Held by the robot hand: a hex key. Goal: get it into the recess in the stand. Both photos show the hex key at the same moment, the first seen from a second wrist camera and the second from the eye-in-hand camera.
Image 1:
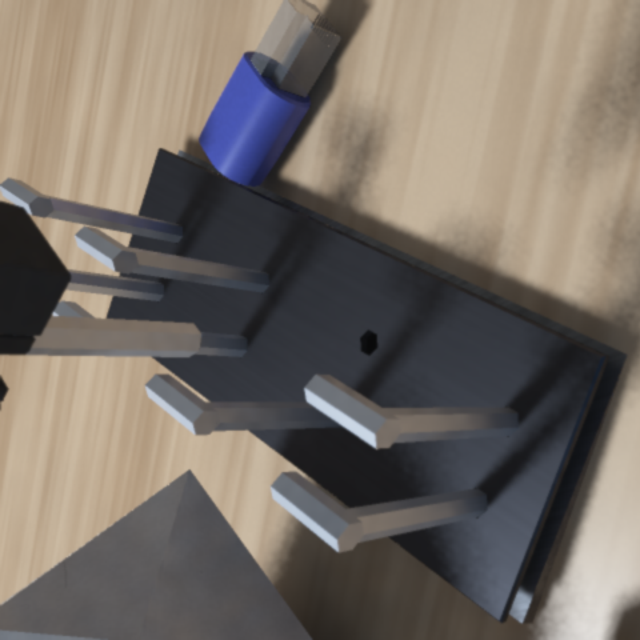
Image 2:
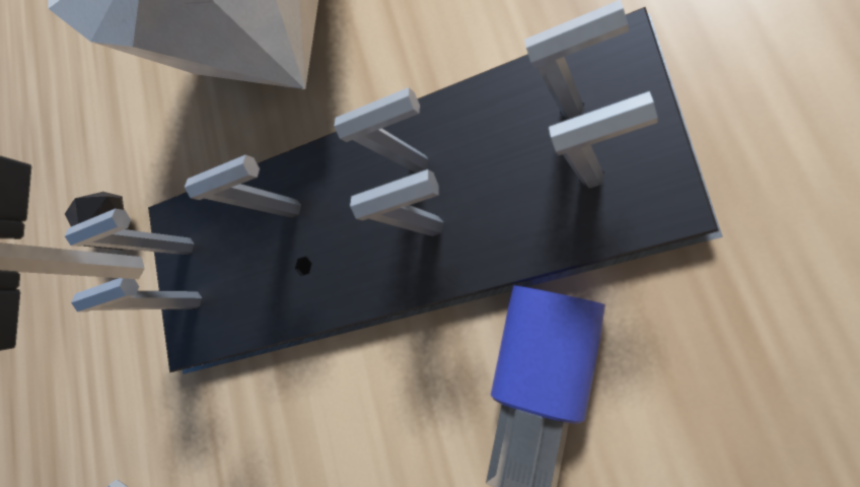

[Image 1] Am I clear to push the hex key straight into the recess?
No. Tilt the hex key's tail end 2.4° up in the image, pivoting on its tip. Roll it 17.1° counterclockwise, as seen from its tail end. Move the hex key 2 mm up in the image and 8 mm away from the camera. Then push it straight in.
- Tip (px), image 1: [193, 340]
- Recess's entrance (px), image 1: [368, 342]
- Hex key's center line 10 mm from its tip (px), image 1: [115, 337]
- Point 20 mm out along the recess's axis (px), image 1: [275, 333]
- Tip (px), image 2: [137, 267]
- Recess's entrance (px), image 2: [303, 266]
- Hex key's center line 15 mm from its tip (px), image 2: [47, 260]
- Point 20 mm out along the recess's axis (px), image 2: [244, 260]
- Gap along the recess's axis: 38 mm
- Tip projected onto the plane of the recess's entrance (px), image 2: [276, 276]
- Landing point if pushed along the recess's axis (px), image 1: [398, 356]
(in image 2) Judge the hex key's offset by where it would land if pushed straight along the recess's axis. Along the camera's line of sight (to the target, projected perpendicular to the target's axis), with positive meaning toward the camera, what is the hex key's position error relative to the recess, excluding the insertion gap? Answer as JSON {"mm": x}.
{"mm": -7}
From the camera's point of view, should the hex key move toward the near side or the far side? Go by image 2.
Toward the near side.
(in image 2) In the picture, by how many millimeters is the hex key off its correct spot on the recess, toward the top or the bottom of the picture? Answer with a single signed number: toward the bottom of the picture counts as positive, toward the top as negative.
+3 mm
